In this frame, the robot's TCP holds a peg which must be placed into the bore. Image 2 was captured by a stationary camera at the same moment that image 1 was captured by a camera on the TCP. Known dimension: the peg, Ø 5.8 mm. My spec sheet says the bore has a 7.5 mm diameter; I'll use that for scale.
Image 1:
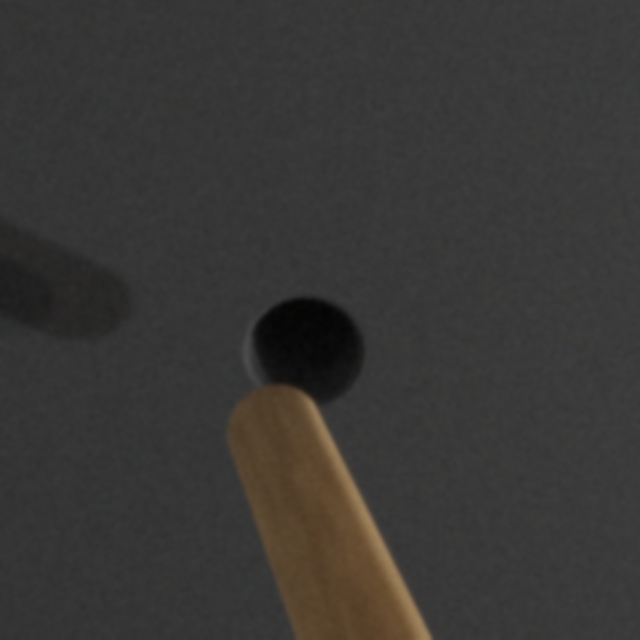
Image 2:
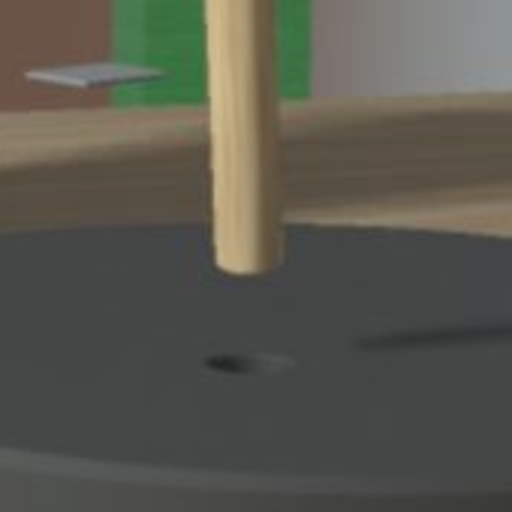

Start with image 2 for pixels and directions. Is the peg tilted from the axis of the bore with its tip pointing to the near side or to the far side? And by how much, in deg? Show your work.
If it were straight, the peg would be seen about 79° from end-on
It's seen about 67° from end-on
Its back end leans 79 - 67 = 12° to the near side, so its tip points to the far side
Answer: far side, 12°

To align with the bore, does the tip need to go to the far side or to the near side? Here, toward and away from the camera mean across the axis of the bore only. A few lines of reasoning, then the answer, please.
Image 2: tip at x=249, y=260, bore at x=250, y=363
Image 1: tip at x=274, y=429, bore at x=304, y=351
Let g be the gap along the axis, d the offset away from image 2's camera, and s the offset to the right in image 2
s ≈ -0.2 mm
In image 2 it looks 9.0 mm out along the axis: 0.98 g + 0.22 d = 9.0
In image 1 it looks -1.4 mm across the axis (right is positive): -0.73 d - 0.69 s = -1.4
Solving: g = 8.7 mm, d = 2.1 mm
Answer: near side

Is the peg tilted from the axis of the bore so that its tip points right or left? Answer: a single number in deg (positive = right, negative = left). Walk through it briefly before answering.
Tip at x=249, y=260
20 mm back along its center line: x=242, y=40
If it were straight, that would be at x=253, y=29
The difference has a component of 10.8 px left
At about 11.76 px/mm, that's 10.8 / 11.76 = 0.9 mm
Its back end leans asin(0.9 / 20) = 3° that way, so its tip points right
Answer: 3

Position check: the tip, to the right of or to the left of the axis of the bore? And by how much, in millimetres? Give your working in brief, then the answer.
Tip at x=249, y=260, bore at x=250, y=363
Gap along the axis ≈ 8.8 mm
Pushed straight in, it lands at x=248, y=357
Its miss has a component of 2.2 px left
Scale that way ≈ 11.32 px/mm
Offset = 2.2 / 11.32 = 0.2 mm
Answer: left, 0.2 mm

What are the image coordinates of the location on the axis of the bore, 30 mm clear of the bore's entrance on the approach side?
x=255, y=18

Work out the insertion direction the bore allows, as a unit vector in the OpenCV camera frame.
[-0.04, 0.94, 0.33]

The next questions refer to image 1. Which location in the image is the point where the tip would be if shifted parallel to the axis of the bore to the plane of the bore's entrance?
x=280, y=372
